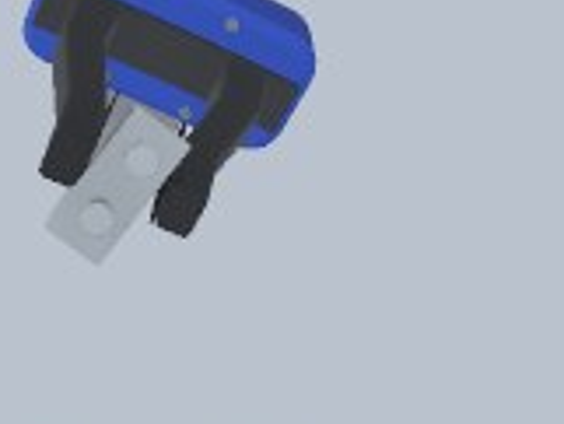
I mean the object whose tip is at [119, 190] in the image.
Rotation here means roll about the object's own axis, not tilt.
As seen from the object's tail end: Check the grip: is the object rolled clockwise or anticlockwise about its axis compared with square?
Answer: Anticlockwise
